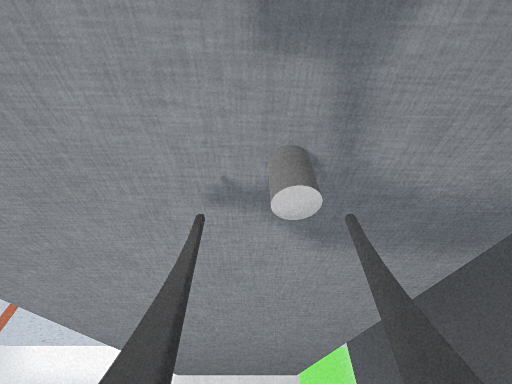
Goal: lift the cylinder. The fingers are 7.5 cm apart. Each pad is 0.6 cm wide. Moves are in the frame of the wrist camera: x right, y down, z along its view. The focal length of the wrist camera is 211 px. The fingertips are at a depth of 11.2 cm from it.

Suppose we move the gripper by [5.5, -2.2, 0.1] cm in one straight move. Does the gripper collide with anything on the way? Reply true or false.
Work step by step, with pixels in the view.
Path of the gripper's tip: [275, 216] to [377, 176]
Height above the table: 3.8 cm to 2.2 cm
After 3.9 cm, a finger hits the cylinder at [271, 204].
Answer: true
